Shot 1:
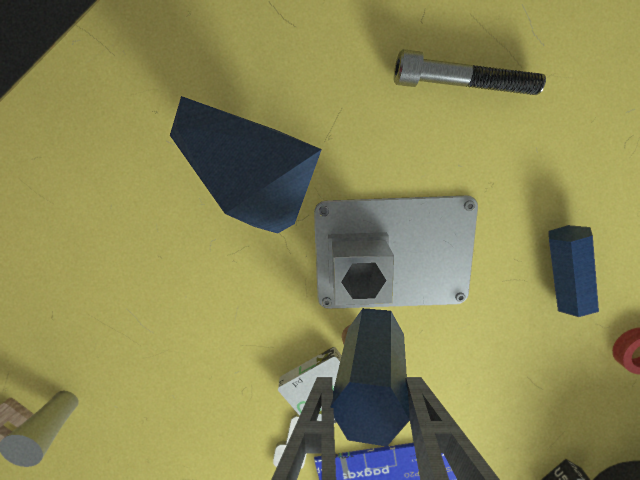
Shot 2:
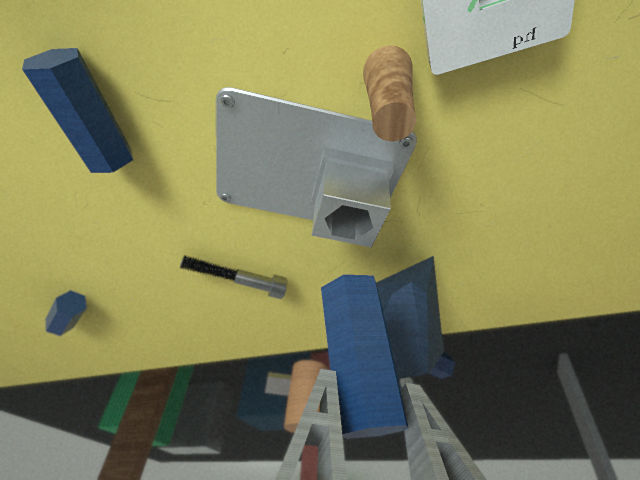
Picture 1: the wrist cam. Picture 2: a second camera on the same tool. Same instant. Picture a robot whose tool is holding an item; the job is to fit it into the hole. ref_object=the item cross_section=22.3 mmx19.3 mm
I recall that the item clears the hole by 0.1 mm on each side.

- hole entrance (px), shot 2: [349, 223]
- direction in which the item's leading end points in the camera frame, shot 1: [0.19, -0.25, 0.95]
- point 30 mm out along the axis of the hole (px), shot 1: [372, 312]
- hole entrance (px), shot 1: [363, 281]

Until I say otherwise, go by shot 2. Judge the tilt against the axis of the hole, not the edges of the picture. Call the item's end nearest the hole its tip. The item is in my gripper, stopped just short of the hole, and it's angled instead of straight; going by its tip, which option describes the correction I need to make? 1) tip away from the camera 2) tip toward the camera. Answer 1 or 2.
1

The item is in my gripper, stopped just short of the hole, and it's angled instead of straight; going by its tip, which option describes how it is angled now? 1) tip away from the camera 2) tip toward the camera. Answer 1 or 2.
2
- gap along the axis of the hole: 37.7 mm
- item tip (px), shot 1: [375, 331]
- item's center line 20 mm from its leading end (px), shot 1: [373, 359]
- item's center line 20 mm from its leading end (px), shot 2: [359, 341]

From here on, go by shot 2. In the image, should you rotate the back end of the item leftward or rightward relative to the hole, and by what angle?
Leftward, 9.6°

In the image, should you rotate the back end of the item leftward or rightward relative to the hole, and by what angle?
Leftward, 9.6°
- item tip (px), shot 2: [350, 288]
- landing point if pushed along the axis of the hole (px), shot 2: [351, 216]

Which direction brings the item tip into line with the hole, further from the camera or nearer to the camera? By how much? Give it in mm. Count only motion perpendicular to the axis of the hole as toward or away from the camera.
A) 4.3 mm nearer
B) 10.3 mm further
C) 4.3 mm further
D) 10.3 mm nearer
C

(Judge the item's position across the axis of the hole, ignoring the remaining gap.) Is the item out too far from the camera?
No
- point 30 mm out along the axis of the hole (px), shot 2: [347, 278]
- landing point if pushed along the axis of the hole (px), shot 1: [364, 289]
